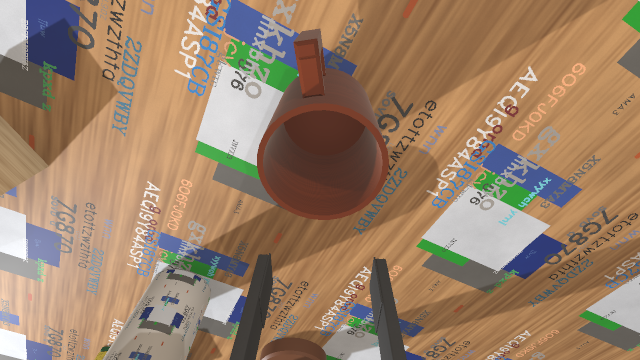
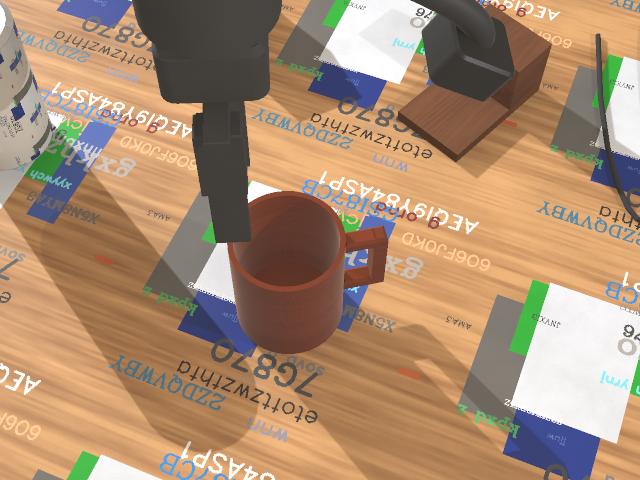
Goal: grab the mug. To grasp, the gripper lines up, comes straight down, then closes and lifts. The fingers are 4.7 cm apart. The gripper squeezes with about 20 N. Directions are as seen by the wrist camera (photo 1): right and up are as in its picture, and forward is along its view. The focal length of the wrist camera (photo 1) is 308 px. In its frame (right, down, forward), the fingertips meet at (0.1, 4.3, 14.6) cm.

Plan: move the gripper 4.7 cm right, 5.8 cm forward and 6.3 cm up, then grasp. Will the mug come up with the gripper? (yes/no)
yes

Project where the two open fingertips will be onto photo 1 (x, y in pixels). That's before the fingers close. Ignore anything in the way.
(356, 148) and (428, 150)

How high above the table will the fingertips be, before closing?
5.0 cm
